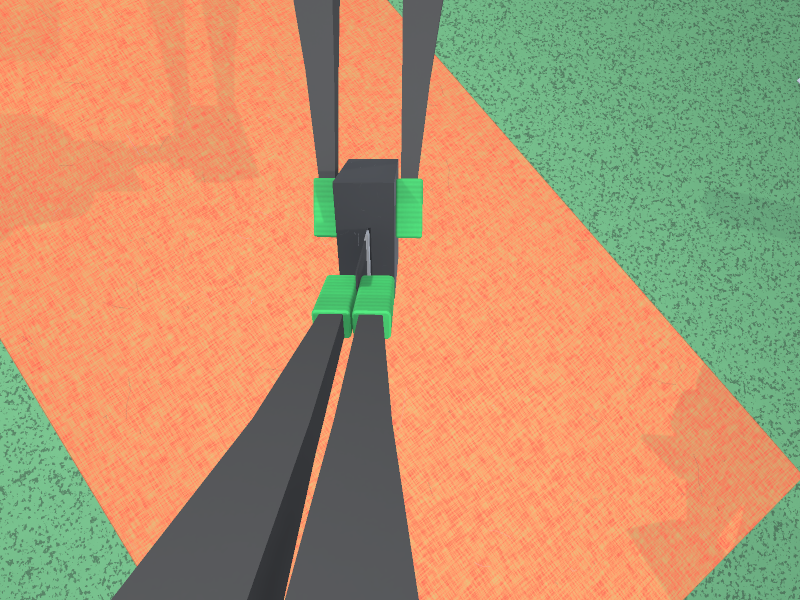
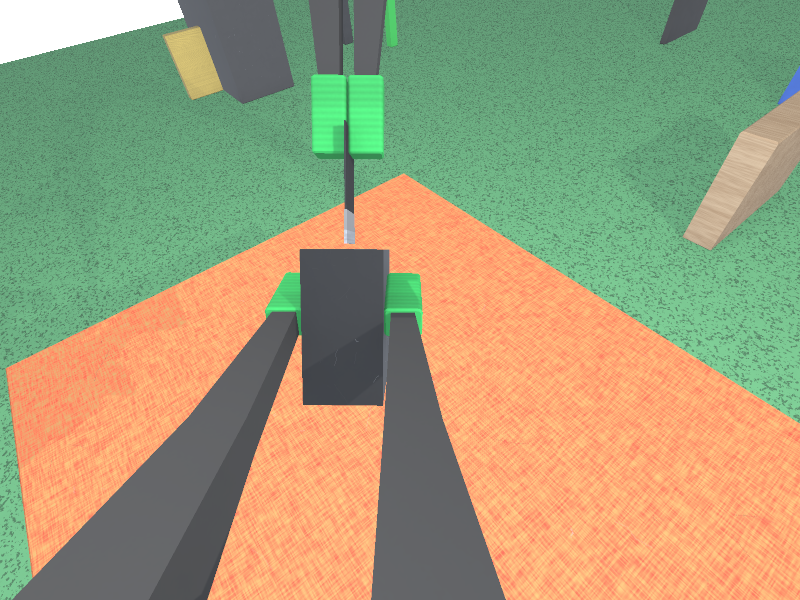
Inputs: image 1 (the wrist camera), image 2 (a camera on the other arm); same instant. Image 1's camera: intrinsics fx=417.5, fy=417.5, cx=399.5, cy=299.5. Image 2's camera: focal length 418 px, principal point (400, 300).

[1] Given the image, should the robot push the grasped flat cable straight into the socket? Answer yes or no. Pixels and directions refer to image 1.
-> Yes. It's lined up and straight, so slide it straight in.
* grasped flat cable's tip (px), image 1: (368, 255)
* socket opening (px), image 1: (369, 253)
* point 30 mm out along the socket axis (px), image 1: (360, 290)
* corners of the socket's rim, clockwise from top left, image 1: (366, 228), (370, 228), (371, 276), (368, 276)
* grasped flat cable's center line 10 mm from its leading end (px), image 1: (366, 266)
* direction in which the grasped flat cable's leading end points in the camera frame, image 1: [0.03, -0.49, 0.87]
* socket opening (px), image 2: (349, 249)
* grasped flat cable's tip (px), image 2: (349, 243)
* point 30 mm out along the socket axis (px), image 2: (349, 152)
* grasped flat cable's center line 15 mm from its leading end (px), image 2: (349, 196)
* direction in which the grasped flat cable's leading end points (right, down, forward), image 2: [-0.01, 0.99, 0.12]
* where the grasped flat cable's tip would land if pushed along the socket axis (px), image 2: (349, 249)
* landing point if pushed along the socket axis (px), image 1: (369, 253)
